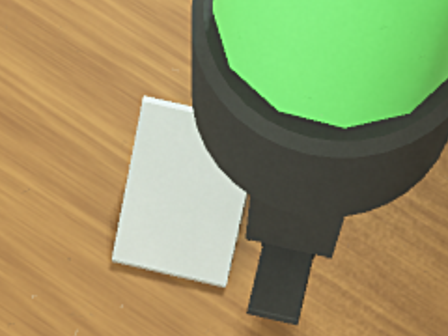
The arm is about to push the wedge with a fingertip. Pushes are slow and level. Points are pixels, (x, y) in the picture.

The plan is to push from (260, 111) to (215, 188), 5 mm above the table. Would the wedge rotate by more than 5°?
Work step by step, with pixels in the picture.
In the picture, it goes mostly down.
The center of mass is at (190, 180). Projected to the push's height, it's at (190, 186).
The push's line passes right of the center of mass.
Pushing down, right of the center of mass, turns it clockwise.
Answer: Yes
